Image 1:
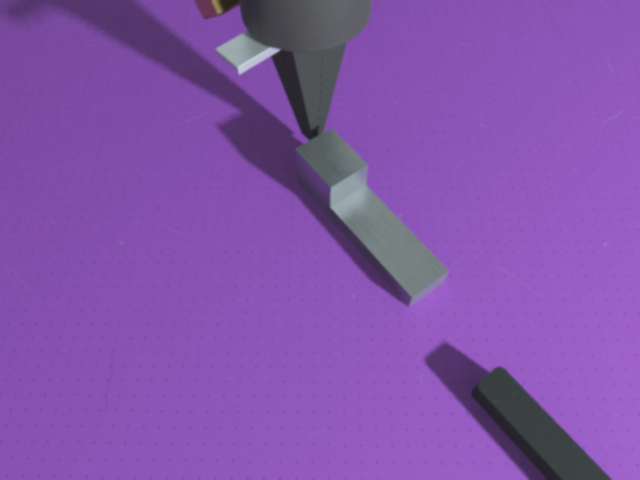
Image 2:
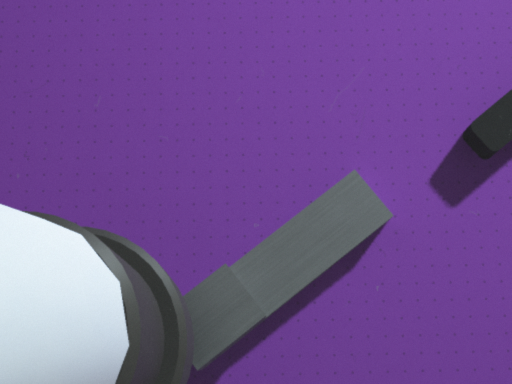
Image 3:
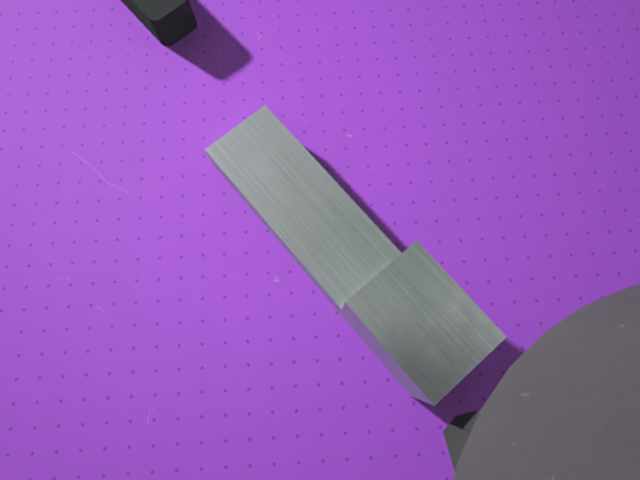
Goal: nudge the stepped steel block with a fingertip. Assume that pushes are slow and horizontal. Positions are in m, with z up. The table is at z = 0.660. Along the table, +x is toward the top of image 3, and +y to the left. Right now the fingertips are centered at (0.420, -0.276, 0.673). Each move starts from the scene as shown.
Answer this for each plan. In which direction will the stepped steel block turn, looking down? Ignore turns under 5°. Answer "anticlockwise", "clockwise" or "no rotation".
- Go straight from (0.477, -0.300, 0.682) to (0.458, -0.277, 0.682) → clockwise
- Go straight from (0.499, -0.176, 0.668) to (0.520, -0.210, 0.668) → clockwise
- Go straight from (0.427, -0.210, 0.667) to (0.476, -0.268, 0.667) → anticlockwise
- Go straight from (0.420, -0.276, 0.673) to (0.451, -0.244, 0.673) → clockwise
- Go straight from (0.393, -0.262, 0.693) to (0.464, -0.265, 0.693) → anticlockwise
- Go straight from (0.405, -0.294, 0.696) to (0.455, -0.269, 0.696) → no rotation
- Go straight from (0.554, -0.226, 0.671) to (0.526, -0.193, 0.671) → anticlockwise
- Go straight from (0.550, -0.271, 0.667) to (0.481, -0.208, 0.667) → anticlockwise
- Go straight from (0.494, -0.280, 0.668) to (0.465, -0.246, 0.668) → clockwise
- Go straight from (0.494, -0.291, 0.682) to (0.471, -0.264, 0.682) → clockwise
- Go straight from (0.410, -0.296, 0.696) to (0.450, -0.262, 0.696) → no rotation
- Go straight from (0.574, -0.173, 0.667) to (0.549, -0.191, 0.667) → no rotation
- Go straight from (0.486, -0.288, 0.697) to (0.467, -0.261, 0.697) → clockwise
